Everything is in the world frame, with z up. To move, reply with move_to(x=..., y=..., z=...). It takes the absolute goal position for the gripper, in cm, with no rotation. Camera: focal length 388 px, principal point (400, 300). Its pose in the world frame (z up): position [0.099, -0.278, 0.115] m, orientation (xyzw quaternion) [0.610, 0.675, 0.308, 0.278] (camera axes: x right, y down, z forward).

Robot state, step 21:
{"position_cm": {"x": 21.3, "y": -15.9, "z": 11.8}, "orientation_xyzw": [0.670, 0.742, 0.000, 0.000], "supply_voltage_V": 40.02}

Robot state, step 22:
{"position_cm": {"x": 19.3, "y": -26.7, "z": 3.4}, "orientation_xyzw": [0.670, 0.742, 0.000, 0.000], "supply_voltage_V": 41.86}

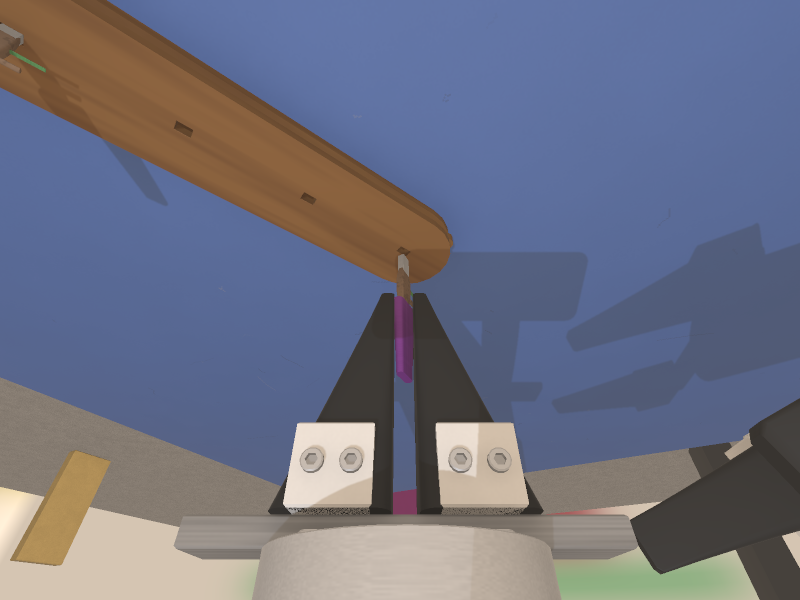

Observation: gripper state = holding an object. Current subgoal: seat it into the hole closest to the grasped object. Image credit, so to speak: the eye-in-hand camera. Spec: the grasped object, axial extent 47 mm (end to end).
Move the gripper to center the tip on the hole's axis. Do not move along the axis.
move_to(x=19.4, y=-26.7, z=3.4)
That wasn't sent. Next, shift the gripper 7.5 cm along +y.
move_to(x=19.3, y=-19.2, z=3.4)
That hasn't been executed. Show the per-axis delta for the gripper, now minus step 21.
{"x": -2.0, "y": -10.8, "z": -8.4}
